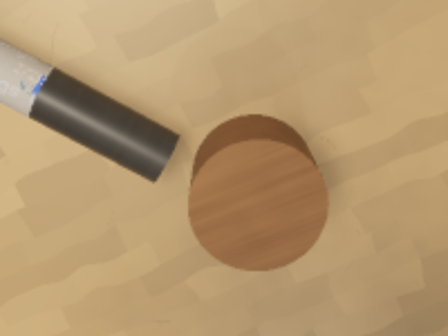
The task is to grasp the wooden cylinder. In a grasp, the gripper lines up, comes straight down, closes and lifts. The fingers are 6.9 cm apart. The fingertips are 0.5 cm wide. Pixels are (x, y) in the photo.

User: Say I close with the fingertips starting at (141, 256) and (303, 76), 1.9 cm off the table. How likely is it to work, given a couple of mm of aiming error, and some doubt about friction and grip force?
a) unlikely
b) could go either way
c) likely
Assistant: b
